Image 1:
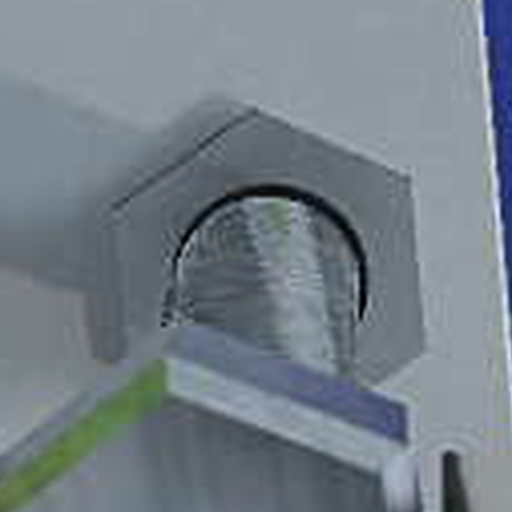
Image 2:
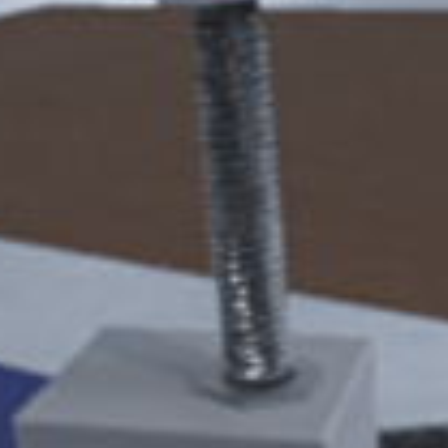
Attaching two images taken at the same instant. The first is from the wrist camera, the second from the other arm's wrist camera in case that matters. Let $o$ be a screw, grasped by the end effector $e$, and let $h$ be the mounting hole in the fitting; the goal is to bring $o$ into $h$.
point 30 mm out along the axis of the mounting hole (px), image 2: [252, 249]
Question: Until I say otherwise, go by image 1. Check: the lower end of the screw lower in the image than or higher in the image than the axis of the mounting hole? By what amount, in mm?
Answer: 0.0 mm
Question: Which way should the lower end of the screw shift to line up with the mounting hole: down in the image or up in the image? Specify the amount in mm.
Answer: 0.0 mm
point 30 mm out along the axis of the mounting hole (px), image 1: [270, 358]
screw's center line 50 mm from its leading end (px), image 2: [238, 152]
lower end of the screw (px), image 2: [257, 368]
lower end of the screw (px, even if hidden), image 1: [267, 285]
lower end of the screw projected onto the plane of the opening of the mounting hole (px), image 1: [267, 281]
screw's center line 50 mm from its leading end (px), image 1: [241, 422]
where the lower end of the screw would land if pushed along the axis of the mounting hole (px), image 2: [258, 374]
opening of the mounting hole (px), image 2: [259, 374]
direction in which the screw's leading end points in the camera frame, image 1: [0.03, -0.15, 0.99]
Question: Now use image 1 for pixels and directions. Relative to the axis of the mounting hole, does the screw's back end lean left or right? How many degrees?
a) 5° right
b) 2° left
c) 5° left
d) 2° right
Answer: b
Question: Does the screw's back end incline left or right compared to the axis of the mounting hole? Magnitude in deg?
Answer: left, 2°
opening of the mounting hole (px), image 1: [270, 281]
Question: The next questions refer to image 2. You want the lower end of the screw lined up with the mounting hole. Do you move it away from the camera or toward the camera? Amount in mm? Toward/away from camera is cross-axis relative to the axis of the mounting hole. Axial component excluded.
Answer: toward, 0.1 mm
